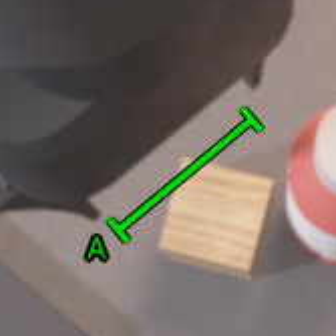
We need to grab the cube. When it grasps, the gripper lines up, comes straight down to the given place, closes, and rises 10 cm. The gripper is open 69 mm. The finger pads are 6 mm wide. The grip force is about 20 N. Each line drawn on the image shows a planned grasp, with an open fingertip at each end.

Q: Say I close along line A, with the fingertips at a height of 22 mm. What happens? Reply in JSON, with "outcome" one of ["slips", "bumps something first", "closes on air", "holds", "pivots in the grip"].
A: {"outcome": "slips"}
